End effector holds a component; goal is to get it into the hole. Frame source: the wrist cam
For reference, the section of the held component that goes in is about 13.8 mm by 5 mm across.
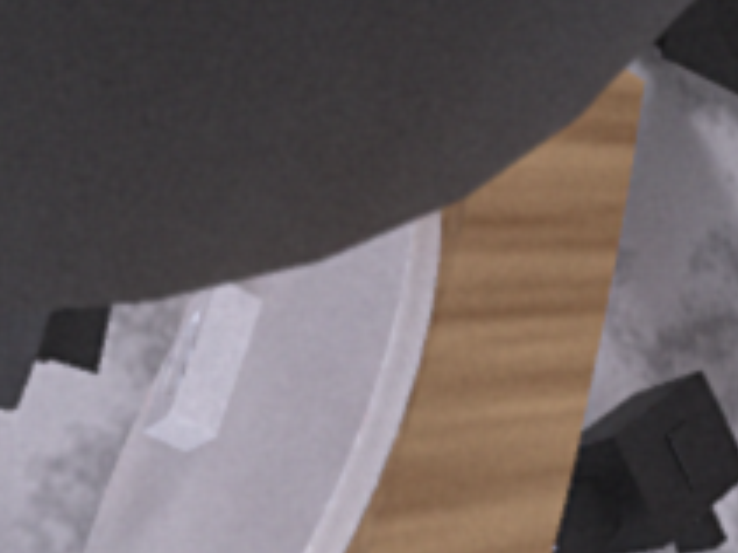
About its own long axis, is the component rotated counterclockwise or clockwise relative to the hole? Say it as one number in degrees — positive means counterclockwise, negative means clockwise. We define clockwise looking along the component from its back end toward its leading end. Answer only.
-2
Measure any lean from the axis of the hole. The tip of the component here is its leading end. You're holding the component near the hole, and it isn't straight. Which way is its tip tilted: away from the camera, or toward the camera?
away
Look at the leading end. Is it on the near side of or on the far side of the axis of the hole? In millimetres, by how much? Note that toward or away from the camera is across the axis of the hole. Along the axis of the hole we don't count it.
Unclear from this view: probably between 2.0 mm to the near side and 8.0 mm to the far side. I'd look again from closer, or from another side.
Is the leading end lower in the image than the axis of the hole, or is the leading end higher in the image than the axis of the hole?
lower
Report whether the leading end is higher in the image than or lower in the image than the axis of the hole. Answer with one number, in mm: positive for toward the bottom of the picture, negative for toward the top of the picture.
+2.1
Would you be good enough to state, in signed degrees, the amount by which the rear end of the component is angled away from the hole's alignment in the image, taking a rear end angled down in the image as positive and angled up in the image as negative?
+7°
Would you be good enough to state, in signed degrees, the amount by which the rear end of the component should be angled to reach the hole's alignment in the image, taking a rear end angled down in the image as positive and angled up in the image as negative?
-7°
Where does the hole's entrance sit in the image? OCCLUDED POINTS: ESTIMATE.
[179, 354]
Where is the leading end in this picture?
[101, 333]
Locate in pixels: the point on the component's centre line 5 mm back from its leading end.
[70, 323]
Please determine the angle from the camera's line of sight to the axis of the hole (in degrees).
77°
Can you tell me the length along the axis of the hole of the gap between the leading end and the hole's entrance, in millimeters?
12.0 mm
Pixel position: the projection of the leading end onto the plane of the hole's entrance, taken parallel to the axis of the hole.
[173, 367]
